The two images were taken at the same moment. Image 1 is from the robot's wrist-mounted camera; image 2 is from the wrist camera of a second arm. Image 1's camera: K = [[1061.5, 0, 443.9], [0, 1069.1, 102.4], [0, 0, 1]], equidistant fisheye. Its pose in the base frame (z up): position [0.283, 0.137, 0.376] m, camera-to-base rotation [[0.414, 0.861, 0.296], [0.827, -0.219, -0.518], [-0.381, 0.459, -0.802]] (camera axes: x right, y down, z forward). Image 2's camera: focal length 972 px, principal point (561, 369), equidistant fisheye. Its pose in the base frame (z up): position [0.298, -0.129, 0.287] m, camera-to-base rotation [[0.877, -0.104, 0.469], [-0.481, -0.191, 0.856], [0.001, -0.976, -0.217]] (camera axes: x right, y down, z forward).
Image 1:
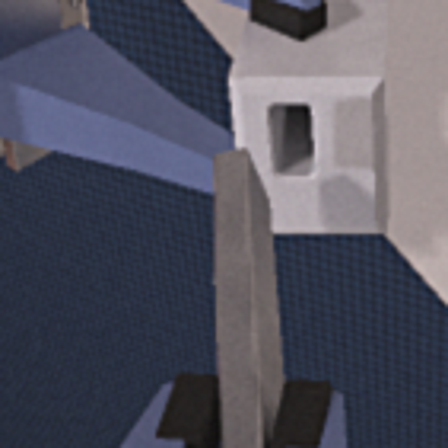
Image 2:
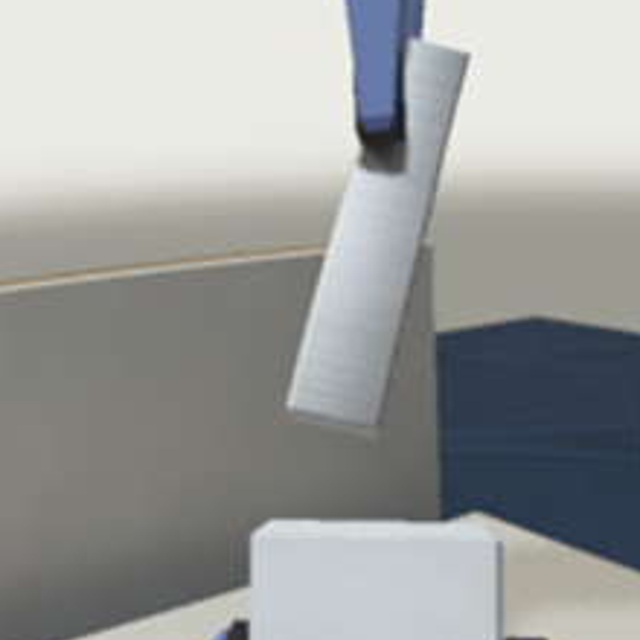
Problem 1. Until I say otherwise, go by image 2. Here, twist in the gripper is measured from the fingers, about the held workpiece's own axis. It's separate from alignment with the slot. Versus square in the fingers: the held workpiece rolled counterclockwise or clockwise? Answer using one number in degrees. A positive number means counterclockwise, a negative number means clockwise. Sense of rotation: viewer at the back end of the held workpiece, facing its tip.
10.8

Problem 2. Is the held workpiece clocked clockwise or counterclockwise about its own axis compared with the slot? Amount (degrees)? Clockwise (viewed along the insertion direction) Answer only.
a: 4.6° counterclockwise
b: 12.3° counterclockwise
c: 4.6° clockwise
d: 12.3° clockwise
b

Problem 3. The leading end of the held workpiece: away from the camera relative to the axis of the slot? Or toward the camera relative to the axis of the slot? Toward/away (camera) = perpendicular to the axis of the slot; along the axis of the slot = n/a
toward

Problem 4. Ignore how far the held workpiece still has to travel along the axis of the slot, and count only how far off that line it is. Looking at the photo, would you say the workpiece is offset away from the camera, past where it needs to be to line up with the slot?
No

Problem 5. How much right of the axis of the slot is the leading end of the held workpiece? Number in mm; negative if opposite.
-3.2

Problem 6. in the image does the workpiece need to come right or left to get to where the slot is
right

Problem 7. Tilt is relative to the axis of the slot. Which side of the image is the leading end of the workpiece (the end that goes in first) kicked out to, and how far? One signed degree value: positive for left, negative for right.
11.0°

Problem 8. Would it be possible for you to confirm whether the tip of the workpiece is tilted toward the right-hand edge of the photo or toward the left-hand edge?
It is tilted toward the left-hand edge.

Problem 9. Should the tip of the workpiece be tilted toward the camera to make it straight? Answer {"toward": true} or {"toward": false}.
{"toward": false}
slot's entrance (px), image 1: (292, 142)
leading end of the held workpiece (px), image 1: (242, 179)
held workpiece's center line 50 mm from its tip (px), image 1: (254, 417)
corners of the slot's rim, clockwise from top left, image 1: (269, 105), (311, 104), (315, 177), (275, 177)
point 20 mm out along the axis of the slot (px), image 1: (283, 204)
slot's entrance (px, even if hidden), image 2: (350, 524)
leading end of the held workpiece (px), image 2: (331, 424)
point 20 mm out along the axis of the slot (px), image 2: (353, 398)
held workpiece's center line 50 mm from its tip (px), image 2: (403, 144)
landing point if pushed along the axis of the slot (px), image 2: (329, 522)
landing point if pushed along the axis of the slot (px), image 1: (252, 134)

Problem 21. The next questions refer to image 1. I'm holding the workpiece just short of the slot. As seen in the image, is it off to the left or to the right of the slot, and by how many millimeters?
To the left, 7.8 mm

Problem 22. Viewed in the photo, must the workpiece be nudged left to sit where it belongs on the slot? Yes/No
No
